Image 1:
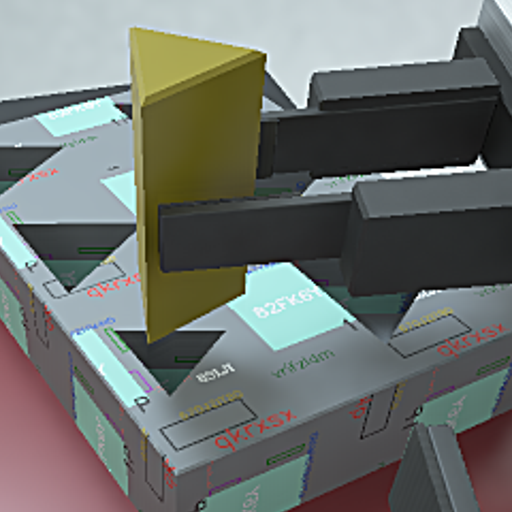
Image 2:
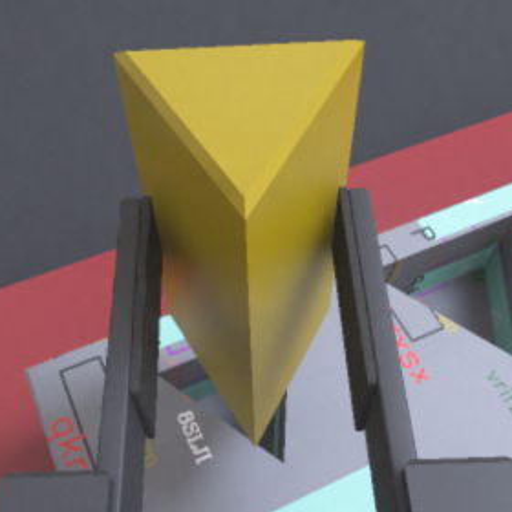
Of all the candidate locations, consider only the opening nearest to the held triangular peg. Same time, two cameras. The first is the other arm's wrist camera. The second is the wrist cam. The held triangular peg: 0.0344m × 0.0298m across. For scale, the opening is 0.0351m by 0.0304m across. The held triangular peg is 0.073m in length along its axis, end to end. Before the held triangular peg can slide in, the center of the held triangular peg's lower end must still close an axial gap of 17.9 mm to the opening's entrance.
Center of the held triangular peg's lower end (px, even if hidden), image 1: [176, 302]
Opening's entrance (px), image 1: [169, 351]
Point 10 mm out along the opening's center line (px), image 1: [170, 325]
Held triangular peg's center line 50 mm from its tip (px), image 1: [177, 149]
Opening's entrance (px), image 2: [243, 382]
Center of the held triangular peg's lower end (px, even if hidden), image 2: [251, 356]
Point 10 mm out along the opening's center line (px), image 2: [246, 364]
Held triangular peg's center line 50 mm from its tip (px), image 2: [244, 205]
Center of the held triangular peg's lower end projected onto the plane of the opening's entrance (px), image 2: [245, 390]
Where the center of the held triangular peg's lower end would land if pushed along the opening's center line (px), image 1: [175, 350]
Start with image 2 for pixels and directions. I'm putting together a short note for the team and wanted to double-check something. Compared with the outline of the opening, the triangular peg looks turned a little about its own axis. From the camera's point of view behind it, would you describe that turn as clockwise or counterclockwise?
Clockwise
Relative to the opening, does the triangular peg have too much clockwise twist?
Yes.
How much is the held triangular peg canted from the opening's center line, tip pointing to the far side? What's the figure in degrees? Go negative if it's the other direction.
-1
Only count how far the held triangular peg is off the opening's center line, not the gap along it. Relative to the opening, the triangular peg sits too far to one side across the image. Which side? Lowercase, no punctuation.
right
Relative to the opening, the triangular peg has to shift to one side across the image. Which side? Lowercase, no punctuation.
left
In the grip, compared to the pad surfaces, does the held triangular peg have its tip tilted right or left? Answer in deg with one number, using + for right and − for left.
0
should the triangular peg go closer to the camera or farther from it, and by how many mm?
farther from the camera, 1.6 mm
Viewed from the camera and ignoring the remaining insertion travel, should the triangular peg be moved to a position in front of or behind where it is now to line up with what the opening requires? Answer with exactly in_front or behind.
behind
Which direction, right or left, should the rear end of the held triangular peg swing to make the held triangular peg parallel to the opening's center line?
Right
